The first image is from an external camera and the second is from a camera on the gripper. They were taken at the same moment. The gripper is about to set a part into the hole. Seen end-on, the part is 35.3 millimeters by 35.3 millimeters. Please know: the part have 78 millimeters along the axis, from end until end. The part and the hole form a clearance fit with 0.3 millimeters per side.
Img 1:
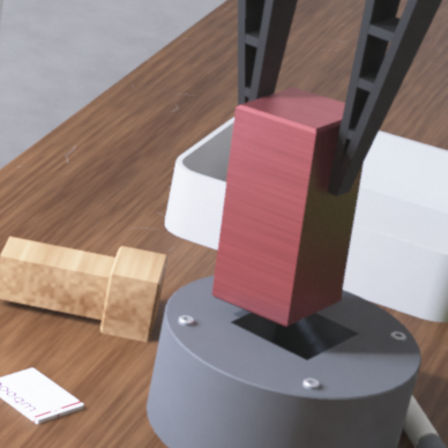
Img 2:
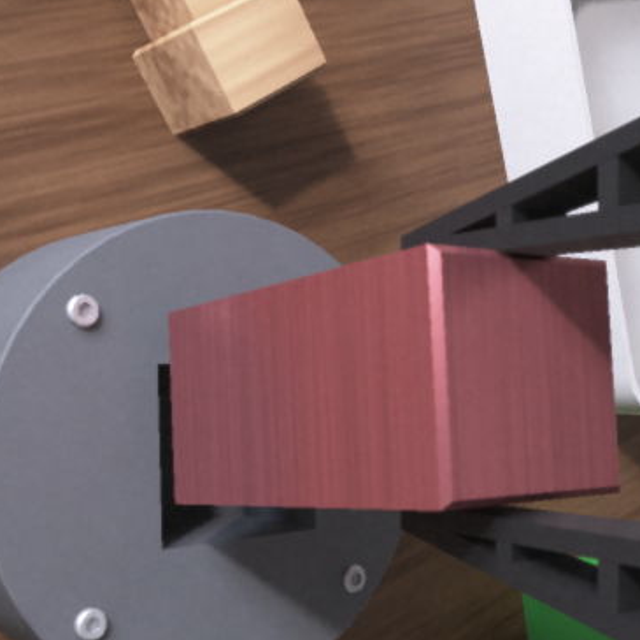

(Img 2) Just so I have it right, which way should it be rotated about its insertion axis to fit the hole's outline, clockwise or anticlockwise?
Anticlockwise
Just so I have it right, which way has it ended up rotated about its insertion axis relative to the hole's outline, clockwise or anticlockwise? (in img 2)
Clockwise
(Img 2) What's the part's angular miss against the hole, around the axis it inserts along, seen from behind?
2 degrees clockwise
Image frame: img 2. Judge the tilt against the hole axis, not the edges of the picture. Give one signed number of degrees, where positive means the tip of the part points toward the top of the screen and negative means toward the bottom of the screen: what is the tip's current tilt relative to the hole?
-4
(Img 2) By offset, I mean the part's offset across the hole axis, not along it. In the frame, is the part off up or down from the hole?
up
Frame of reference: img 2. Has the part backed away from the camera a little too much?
No
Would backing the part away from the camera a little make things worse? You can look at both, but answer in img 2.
No
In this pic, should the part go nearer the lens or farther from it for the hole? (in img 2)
Farther
